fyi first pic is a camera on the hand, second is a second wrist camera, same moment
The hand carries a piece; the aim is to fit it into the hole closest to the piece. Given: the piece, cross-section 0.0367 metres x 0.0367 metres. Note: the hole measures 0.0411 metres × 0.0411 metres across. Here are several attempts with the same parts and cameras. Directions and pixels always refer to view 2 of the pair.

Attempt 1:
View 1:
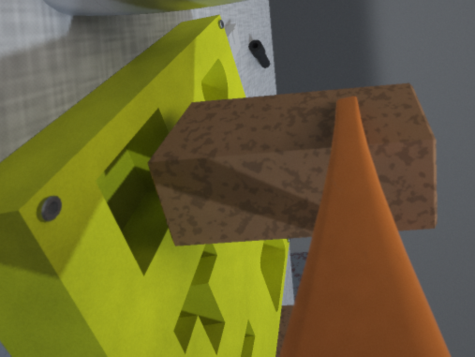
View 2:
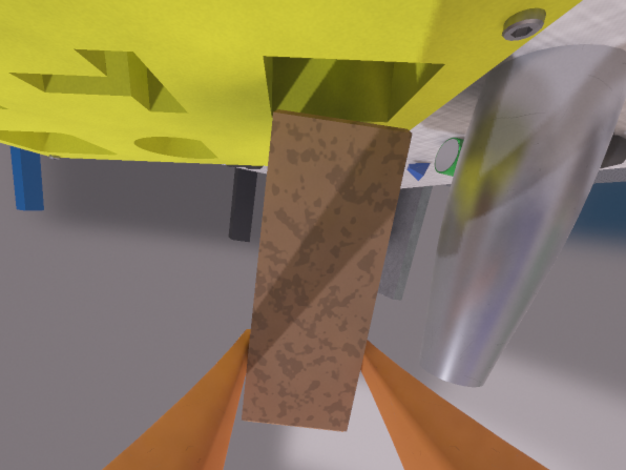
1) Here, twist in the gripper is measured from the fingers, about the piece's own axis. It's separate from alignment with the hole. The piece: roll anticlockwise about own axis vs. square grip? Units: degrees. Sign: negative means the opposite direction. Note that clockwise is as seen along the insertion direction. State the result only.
0
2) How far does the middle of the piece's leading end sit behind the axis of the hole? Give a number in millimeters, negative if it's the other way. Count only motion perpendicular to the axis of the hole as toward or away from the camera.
5.9
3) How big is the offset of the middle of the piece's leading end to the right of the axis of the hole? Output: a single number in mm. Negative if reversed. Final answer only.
-0.8
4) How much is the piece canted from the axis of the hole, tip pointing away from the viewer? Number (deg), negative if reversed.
1

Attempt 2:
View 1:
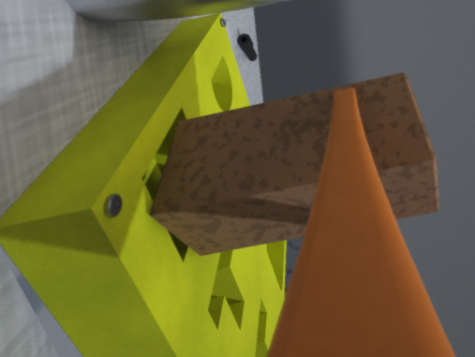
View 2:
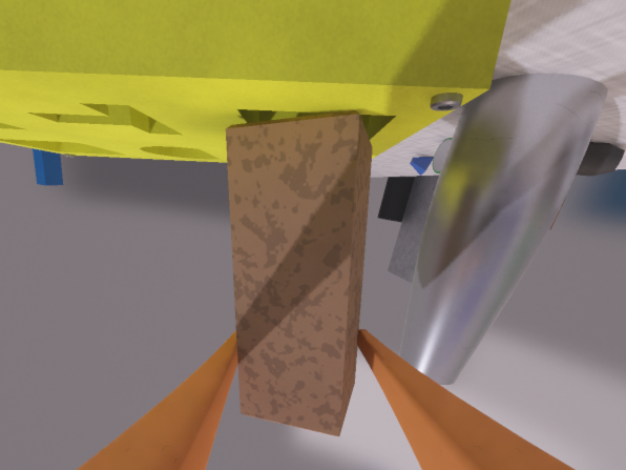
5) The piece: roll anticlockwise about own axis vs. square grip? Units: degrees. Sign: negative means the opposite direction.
20
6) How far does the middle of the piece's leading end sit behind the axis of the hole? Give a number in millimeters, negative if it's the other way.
-3.5
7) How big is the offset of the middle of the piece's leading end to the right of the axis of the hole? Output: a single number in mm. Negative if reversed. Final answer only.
-1.9
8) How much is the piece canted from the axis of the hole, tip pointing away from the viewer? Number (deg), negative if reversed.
4

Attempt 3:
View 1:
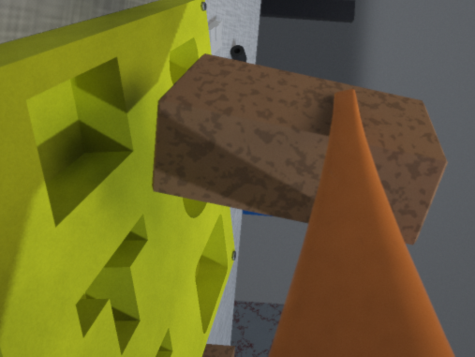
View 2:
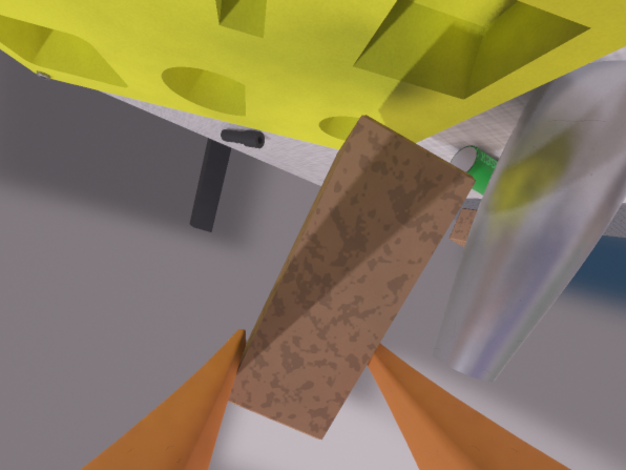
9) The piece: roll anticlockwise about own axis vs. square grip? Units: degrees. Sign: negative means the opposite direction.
-1
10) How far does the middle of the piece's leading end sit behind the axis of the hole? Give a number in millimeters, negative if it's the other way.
10.0
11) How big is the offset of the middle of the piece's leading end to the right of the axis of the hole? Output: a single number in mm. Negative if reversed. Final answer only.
-5.8
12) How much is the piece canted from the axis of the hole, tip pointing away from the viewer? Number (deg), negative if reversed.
6

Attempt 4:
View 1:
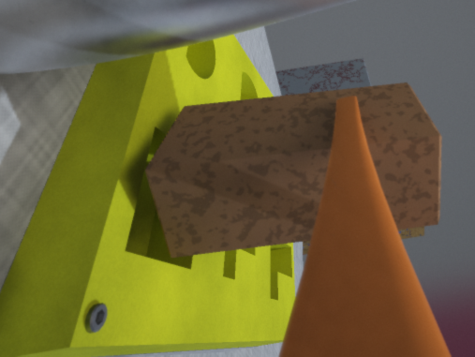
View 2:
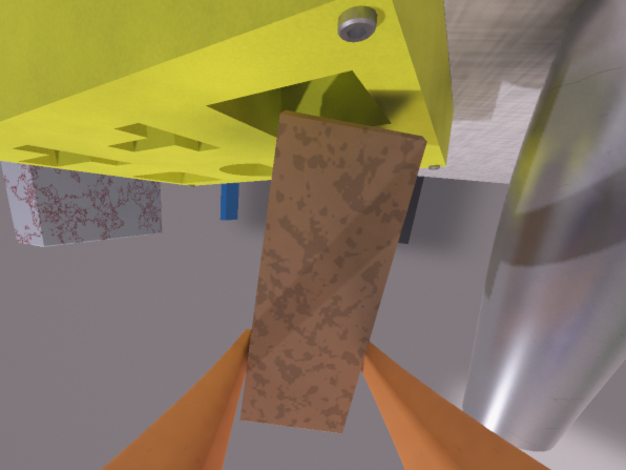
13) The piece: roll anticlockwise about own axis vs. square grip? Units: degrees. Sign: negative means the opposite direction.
0
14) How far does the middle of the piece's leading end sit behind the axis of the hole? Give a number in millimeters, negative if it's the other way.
0.0
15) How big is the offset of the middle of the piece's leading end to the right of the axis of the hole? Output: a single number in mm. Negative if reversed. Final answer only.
11.1
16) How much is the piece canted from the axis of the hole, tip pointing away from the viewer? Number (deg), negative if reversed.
-3

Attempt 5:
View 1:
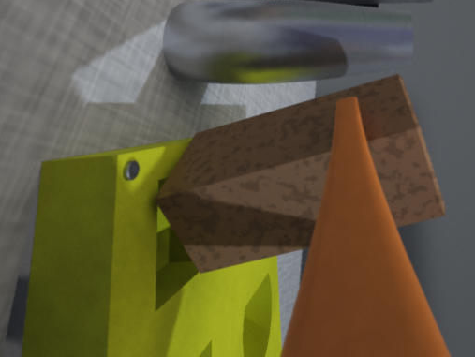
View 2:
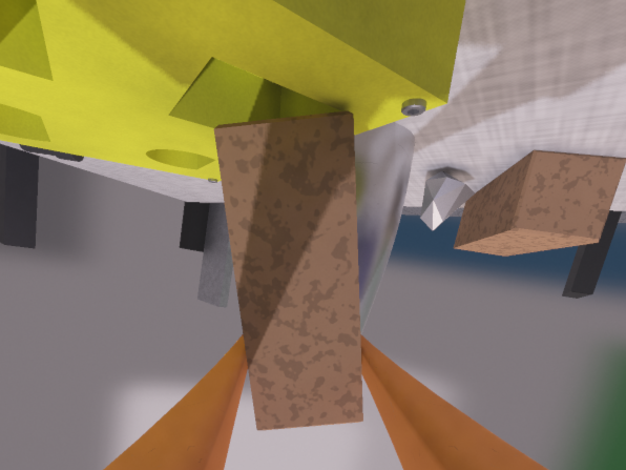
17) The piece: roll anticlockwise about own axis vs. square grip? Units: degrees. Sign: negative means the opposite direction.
0
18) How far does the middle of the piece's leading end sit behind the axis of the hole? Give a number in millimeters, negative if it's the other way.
3.6
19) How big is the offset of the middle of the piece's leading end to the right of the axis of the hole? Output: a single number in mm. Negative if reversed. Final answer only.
9.2
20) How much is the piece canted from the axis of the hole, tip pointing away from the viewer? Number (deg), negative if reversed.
-2
